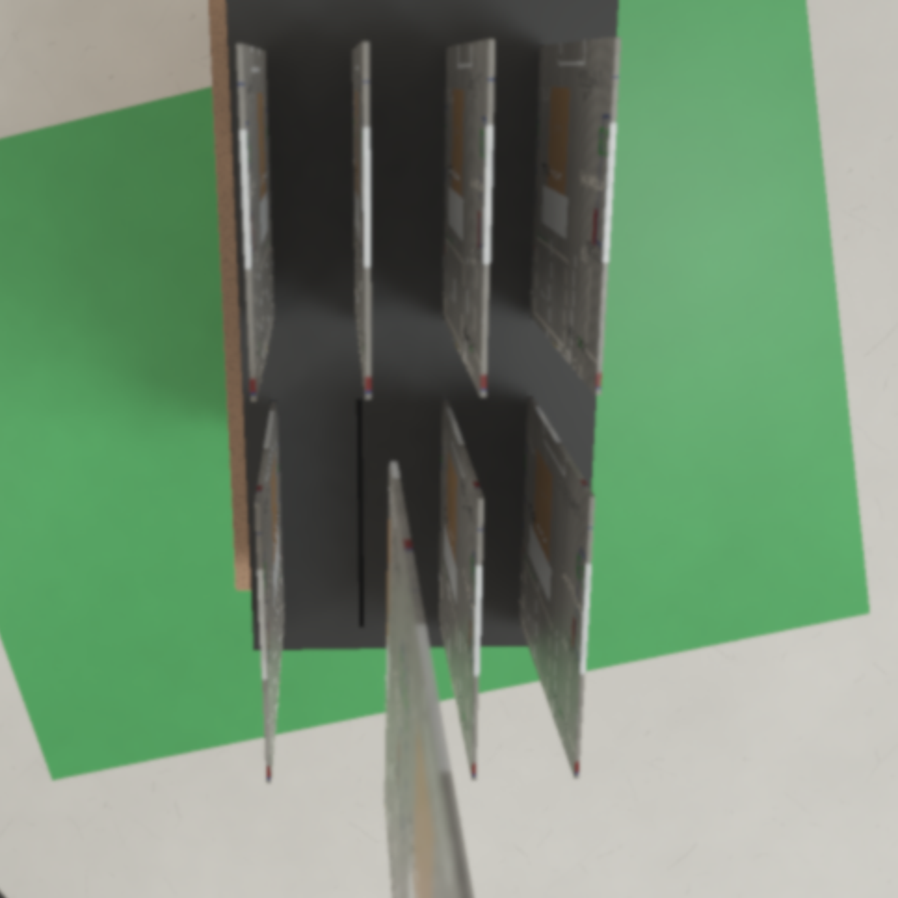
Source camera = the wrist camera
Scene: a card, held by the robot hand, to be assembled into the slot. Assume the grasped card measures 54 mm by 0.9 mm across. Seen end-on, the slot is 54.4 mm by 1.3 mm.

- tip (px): [389, 639]
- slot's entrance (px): [360, 516]
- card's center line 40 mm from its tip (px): [413, 853]
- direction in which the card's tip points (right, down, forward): [0.00, -0.27, 0.96]
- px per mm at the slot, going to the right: 4.6
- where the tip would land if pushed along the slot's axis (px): [368, 445]

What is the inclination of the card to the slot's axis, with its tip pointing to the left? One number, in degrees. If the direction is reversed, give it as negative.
0.0

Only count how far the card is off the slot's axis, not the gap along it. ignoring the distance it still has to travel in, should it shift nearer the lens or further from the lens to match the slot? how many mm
further from the lens, 17 mm

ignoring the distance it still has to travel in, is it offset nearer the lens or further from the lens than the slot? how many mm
nearer the lens, 17 mm

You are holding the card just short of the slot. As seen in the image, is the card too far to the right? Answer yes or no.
Yes

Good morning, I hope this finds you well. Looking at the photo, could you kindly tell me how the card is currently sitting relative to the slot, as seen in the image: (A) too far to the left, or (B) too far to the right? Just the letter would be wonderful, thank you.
B

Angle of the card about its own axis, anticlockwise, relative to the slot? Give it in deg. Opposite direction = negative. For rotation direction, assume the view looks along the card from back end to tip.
-1.0
